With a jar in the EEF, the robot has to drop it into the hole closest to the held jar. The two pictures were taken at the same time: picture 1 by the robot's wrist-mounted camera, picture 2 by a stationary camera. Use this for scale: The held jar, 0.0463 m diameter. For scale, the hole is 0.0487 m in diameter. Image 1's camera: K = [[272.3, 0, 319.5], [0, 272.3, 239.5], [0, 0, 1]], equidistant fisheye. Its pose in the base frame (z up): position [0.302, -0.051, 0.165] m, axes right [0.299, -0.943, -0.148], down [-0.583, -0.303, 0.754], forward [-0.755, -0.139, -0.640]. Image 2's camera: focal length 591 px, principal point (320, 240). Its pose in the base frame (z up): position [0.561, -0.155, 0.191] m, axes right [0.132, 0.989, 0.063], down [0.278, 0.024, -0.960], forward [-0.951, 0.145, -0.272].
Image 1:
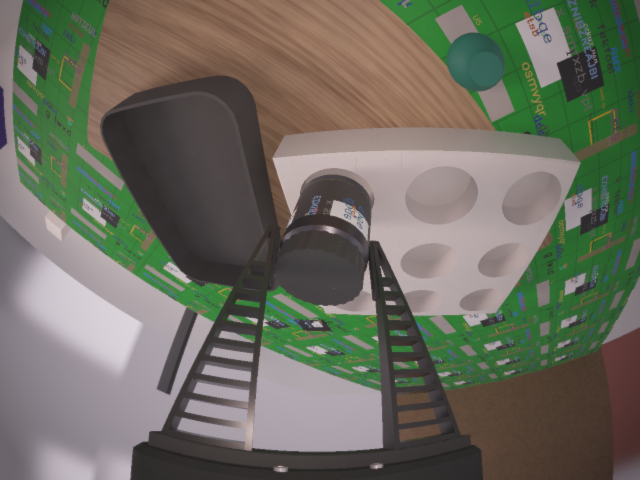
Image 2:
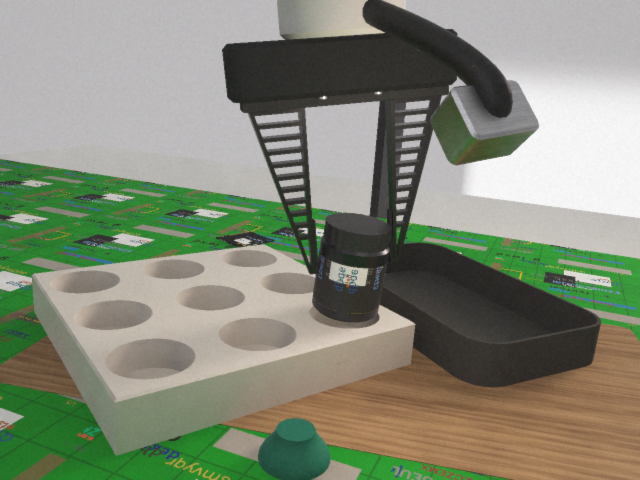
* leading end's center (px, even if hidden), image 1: (335, 204)
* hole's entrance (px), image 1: (336, 199)
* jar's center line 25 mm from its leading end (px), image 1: (329, 229)
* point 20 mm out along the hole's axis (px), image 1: (333, 220)
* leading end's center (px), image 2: (344, 307)
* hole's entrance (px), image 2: (344, 313)
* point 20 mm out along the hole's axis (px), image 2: (346, 286)
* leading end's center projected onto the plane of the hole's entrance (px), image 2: (344, 313)
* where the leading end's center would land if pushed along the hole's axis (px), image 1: (336, 199)
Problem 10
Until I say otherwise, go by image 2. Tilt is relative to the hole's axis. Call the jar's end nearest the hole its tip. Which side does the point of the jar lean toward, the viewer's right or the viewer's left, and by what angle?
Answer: The viewer's left, 4°
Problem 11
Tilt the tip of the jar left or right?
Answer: Right
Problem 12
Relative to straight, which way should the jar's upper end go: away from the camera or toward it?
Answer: Its upper end should go away from the camera.
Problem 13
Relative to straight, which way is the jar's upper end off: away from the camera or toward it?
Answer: Its upper end is off toward the camera.
